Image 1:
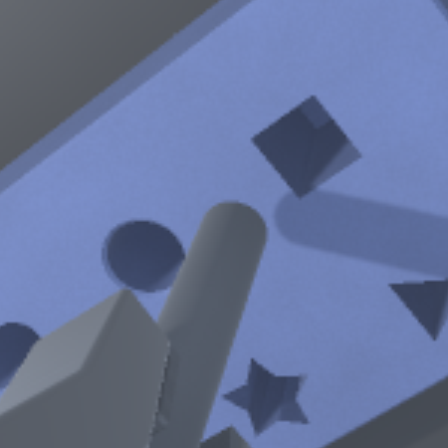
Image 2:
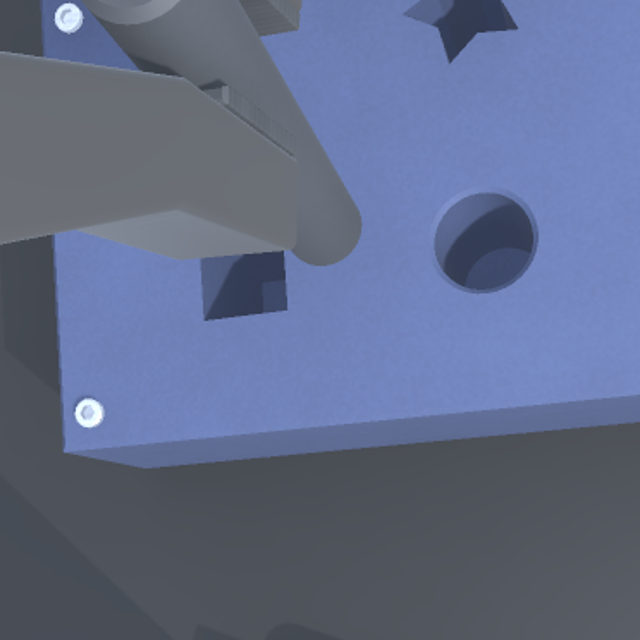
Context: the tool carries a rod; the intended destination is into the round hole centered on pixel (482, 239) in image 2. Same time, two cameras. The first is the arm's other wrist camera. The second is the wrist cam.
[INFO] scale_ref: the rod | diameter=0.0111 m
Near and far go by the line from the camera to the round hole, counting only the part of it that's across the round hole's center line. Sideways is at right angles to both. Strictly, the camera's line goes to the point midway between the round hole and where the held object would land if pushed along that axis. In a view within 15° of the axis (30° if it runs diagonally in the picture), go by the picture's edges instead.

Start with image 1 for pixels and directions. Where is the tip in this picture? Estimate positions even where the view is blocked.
[235, 228]

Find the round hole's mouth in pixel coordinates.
[145, 259]

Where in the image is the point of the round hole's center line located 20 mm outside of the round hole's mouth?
[116, 316]

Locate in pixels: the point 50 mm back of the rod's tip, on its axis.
[161, 420]

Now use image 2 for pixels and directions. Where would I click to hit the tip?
[324, 229]

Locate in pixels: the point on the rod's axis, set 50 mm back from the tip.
[228, 91]

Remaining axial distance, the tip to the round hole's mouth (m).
0.009 m

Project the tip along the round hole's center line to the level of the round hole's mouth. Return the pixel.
[339, 245]

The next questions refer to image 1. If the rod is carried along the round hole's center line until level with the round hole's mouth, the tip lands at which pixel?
[243, 205]

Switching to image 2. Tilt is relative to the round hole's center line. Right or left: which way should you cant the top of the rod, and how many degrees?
Left, 3 degrees

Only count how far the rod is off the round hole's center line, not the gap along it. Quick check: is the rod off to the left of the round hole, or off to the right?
It's off to the left.

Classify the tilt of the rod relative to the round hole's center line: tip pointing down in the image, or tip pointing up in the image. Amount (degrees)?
Down, 1 degree
